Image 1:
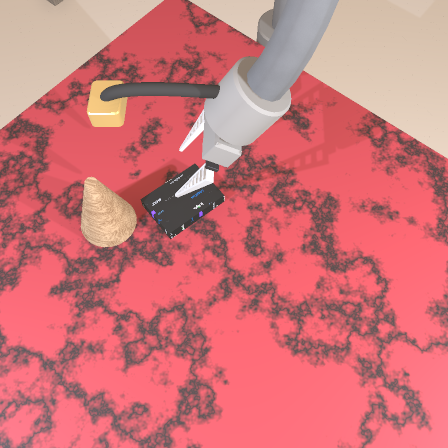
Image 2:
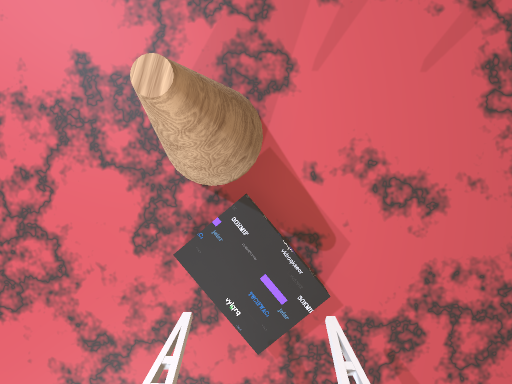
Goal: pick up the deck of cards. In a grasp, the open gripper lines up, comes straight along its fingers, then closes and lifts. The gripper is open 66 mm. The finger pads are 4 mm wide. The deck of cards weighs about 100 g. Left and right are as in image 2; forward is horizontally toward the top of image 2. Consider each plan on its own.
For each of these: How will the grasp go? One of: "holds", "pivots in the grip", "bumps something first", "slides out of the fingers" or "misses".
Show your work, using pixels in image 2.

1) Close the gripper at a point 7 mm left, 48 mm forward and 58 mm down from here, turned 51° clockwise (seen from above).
Open fingertips: (220, 171) and (277, 243)
Their height above the table: 18 mm
Way in: a finger hits the cone at (206, 171).
Answer: bumps something first

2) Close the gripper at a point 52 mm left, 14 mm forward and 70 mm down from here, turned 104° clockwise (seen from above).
Open fingertips: (181, 289) and (202, 208)
Their height above the table: 7 mm
Way in: clear.
The fingers overlap it by 15 mm from their tips.
They meet a corner or a slope.
That's too steep for friction to hold.
Answer: slides out of the fingers
